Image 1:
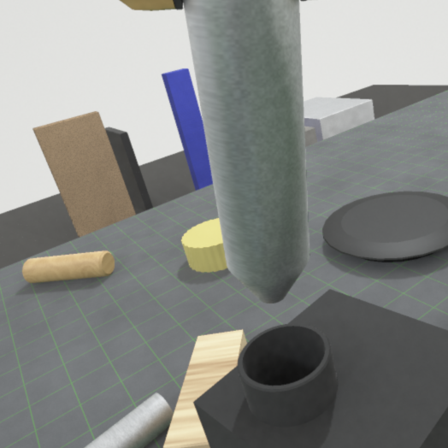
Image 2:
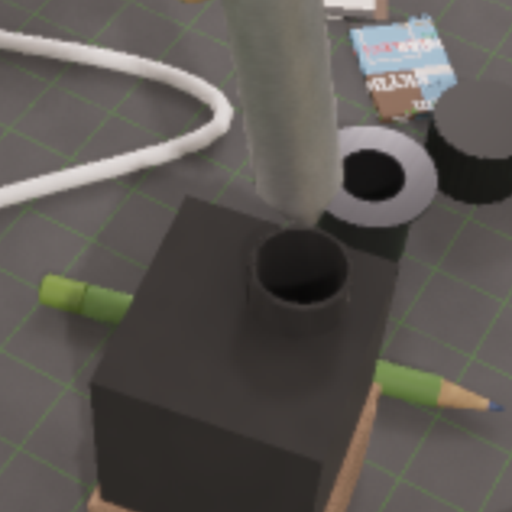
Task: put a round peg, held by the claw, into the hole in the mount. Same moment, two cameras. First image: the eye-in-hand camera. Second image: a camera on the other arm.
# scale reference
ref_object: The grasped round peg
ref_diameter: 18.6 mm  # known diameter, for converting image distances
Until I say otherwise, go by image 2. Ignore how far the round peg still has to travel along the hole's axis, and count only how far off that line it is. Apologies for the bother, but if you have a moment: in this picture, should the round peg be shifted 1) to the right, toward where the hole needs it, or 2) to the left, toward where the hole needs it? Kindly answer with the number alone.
1

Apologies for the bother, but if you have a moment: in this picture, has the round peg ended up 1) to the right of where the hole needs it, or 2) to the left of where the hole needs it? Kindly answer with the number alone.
2

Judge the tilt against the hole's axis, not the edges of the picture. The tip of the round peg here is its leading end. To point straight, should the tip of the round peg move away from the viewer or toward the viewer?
away

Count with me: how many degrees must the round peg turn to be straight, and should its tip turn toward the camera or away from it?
3 degrees, away from the camera.

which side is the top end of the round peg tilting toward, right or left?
left

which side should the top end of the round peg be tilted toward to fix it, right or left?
right
